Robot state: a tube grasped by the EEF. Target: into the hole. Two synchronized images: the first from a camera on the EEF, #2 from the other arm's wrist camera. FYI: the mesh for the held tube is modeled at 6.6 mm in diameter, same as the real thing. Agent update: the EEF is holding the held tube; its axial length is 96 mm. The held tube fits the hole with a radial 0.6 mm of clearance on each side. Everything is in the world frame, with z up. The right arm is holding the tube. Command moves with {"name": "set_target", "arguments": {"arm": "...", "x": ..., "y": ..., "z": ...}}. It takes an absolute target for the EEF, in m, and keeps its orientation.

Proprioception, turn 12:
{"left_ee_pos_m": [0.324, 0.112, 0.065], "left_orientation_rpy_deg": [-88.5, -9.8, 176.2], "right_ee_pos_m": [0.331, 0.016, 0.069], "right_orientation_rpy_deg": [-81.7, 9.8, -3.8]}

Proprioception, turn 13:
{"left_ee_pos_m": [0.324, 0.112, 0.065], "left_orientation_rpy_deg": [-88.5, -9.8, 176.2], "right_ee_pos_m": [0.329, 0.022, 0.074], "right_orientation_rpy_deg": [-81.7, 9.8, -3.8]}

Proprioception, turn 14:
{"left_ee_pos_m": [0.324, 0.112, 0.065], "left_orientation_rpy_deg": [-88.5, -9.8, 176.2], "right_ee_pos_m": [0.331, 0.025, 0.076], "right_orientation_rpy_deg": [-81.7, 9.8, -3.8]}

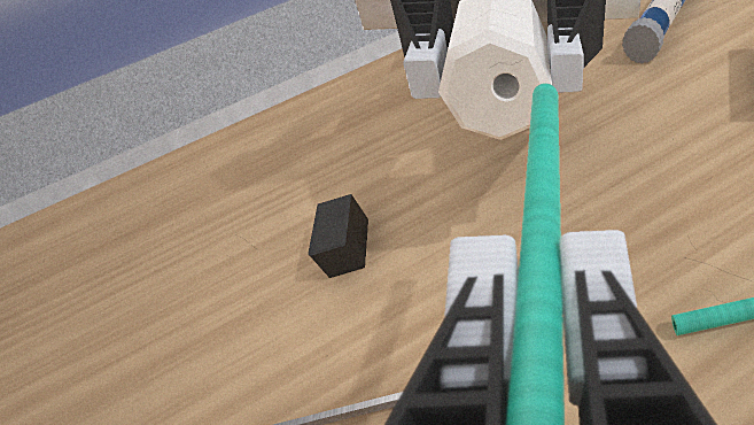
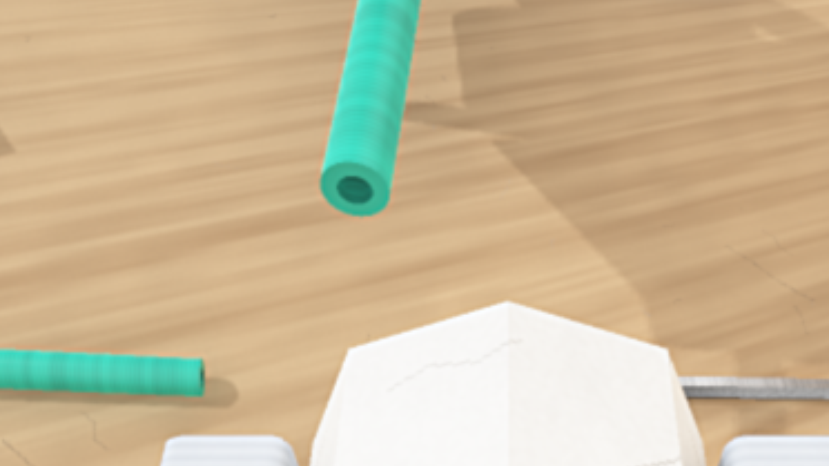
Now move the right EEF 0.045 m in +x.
{"name": "set_target", "arguments": {"arm": "right", "x": 0.376, "y": 0.025, "z": 0.076}}
